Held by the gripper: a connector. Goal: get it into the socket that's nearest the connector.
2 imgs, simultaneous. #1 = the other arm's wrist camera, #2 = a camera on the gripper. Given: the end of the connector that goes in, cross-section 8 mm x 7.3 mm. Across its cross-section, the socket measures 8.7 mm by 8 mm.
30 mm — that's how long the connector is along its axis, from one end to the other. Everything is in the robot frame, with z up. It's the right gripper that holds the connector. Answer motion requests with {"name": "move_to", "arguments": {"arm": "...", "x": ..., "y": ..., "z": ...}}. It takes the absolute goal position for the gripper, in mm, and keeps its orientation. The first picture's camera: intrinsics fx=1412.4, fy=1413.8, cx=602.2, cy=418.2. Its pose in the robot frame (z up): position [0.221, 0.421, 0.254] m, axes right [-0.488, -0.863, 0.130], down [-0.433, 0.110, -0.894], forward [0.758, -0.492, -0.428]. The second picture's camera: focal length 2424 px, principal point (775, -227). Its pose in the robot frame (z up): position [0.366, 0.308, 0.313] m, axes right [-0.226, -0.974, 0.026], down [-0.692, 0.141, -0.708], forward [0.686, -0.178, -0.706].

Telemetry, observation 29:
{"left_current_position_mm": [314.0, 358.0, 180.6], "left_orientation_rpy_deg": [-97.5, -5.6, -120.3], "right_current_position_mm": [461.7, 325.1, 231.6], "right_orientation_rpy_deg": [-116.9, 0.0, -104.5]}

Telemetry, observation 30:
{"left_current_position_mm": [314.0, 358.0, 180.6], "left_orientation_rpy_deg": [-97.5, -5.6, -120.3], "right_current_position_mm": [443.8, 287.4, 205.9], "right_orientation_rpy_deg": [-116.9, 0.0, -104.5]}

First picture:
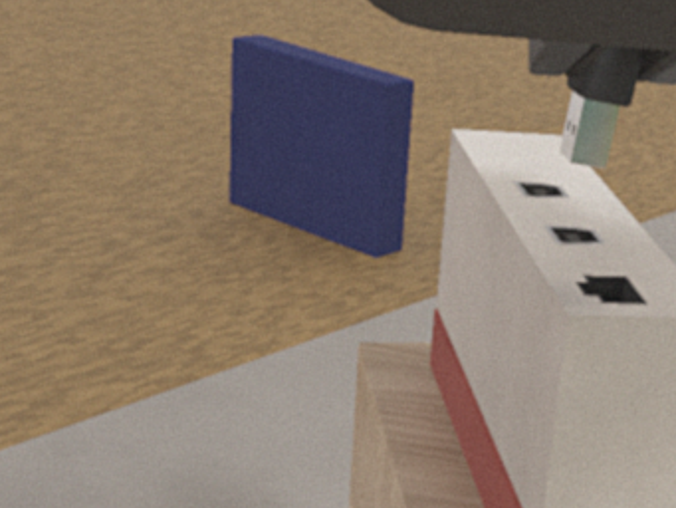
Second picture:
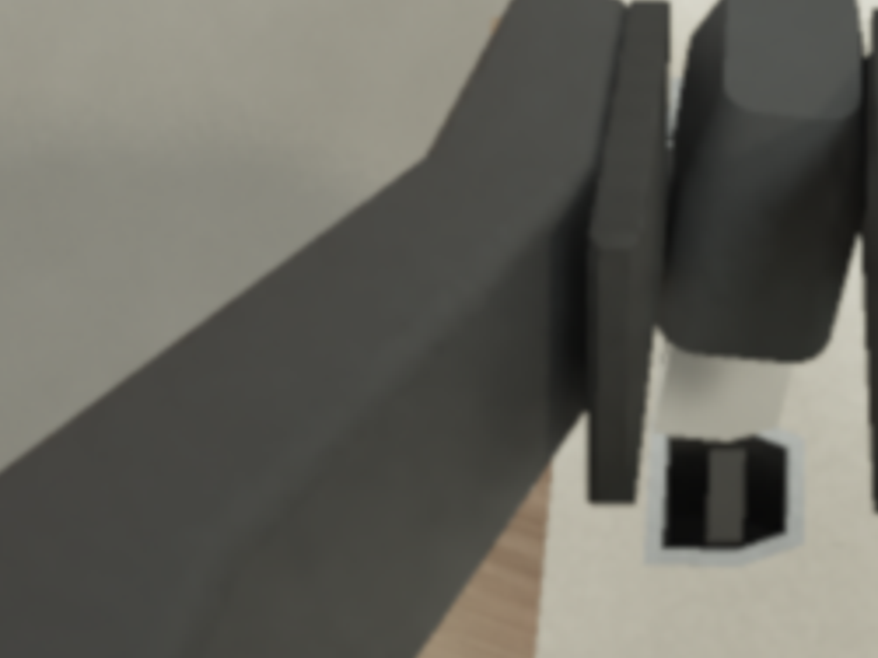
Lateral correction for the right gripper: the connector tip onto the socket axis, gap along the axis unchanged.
{"name": "move_to", "arguments": {"arm": "right", "x": 444.9, "y": 286.4, "z": 205.9}}

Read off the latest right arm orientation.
[-116.9, 0.0, -104.5]

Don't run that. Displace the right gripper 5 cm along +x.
{"name": "move_to", "arguments": {"arm": "right", "x": 493.8, "y": 287.4, "z": 205.9}}
